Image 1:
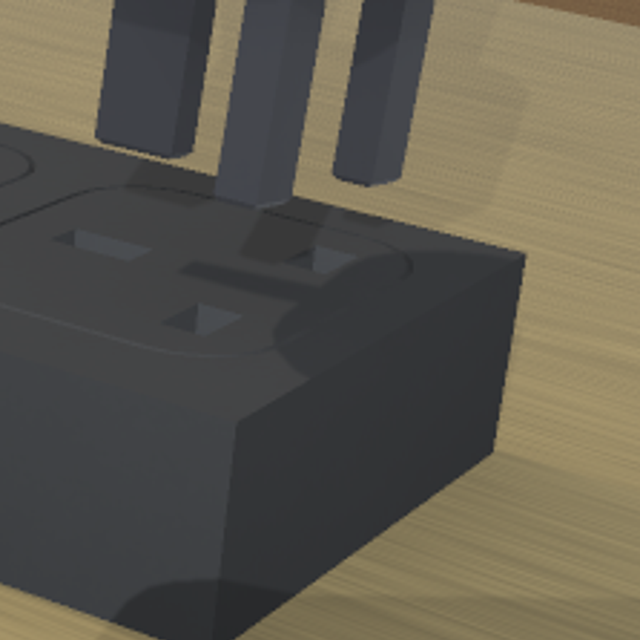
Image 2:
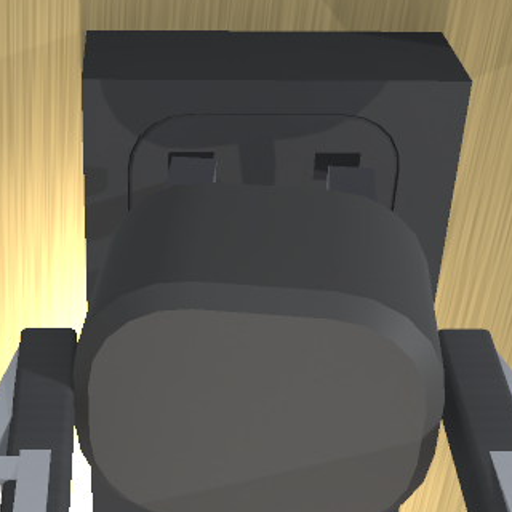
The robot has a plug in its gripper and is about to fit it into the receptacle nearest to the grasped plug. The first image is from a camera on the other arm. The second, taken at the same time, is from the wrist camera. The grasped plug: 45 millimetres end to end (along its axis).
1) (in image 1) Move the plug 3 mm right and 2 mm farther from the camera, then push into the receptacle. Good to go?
No. That move goes the wrong way. Swing the plug's back end 3° left and 6° closer to the camera, pivoting on its tip. Move the plug 3 mm left and 2 mm farther from the camera. Then push it straight in.
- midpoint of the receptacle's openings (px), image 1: (171, 263)
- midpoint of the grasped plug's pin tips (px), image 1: (215, 168)
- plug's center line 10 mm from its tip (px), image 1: (234, 52)
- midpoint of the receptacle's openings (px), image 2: (259, 221)
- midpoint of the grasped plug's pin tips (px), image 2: (267, 231)
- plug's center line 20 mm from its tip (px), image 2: (261, 305)
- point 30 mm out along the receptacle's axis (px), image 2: (279, 330)
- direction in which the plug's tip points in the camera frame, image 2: [0.12, -0.54, 0.83]
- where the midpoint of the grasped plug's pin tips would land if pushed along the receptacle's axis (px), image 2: (261, 201)
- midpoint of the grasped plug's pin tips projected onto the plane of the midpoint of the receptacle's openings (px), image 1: (204, 272)
